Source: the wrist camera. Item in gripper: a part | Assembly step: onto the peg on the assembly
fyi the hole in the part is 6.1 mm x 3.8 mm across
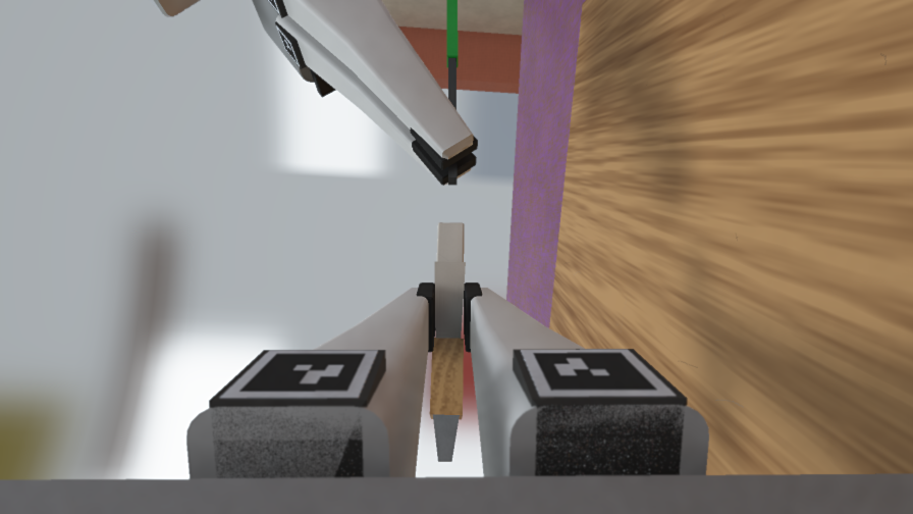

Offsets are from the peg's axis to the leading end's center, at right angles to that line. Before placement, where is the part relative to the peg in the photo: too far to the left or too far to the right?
It's too far to the left.
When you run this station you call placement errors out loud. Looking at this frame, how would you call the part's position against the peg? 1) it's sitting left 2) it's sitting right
1
